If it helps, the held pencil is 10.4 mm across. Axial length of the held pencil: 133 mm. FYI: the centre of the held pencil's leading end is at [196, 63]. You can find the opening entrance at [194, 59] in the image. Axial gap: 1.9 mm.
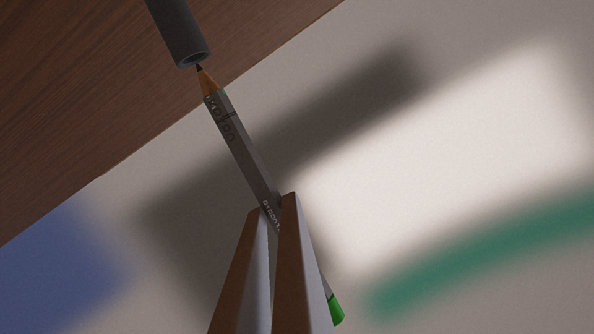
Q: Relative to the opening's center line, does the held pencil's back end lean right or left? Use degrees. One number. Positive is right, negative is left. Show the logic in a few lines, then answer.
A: Leading end at [196, 63]
50 mm back along its center line: [252, 166]
If it were straight, that would be at [248, 168]
The difference has a component of 4.5 px right
At about 2.28 px/mm, that's 4.5 / 2.28 = 2.0 mm
Its back end leans asin(2.0 / 50) = 2° that way, so its leading end points left
Answer: 2
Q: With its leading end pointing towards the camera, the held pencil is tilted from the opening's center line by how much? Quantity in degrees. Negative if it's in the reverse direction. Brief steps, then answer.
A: If it were straight, the held pencil would be seen about 74° from end-on
It's seen about 77° from end-on
Its back end leans 77 - 74 = 3° farther from the camera, so its leading end points closer to the camera
Answer: 3
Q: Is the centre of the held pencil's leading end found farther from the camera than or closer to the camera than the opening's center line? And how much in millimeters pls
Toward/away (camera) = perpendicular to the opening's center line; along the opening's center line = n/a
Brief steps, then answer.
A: Leading end at [196, 63], opening at [194, 59]
Gap along the axis ≈ 1.9 mm
Pushed straight in, it lands at [194, 59]
Its miss has a component of 0.1 px farther from the camera
Scale that way ≈ 0.69 px/mm
Offset = 0.1 / 0.69 = 0.1 mm
Answer: Farther, 0.1 mm
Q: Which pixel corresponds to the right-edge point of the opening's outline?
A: [206, 54]
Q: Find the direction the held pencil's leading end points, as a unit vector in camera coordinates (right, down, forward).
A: [-0.46, -0.88, -0.13]
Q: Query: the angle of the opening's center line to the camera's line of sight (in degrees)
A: 74 degrees
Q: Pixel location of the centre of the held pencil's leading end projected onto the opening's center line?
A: [196, 63]
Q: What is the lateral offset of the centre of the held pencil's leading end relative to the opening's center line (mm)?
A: 0.2 mm
